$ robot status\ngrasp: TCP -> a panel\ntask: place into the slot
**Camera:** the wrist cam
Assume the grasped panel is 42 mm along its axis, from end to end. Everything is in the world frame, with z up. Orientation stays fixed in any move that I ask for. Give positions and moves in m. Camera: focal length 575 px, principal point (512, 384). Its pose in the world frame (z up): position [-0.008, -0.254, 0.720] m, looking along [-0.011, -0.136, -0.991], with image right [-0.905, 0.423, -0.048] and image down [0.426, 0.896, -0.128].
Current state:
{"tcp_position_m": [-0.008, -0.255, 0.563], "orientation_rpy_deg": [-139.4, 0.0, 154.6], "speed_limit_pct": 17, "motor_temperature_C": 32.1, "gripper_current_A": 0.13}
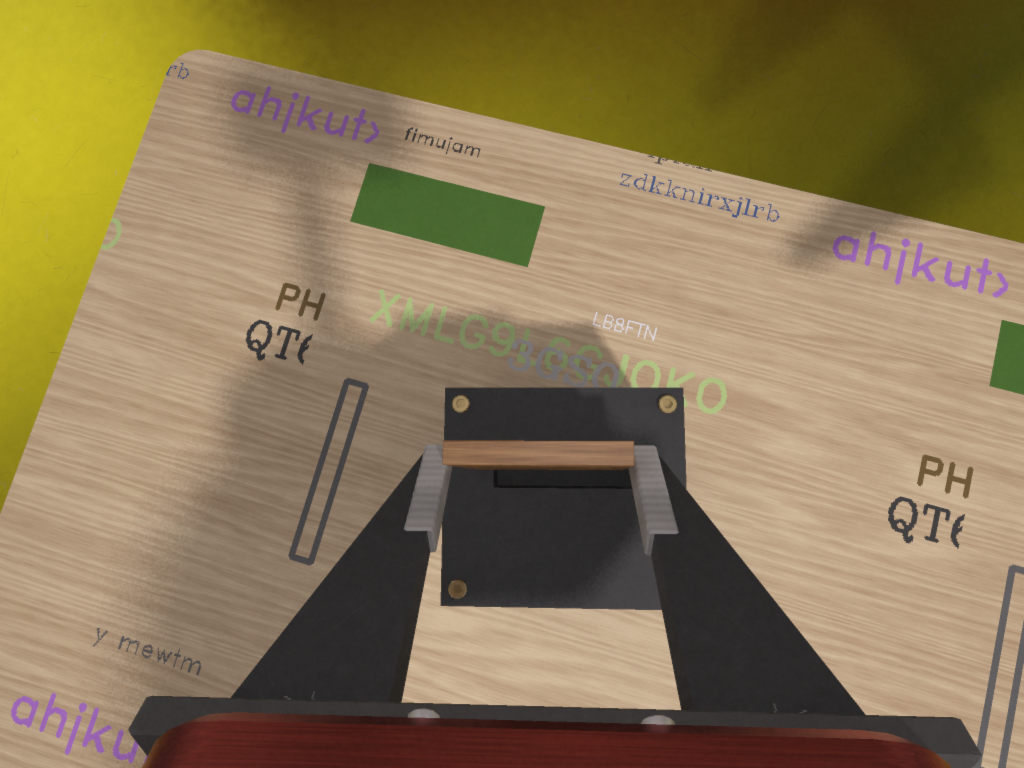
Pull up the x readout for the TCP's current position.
-0.008 m

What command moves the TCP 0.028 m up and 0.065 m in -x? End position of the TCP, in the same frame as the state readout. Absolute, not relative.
[-0.073, -0.255, 0.591]
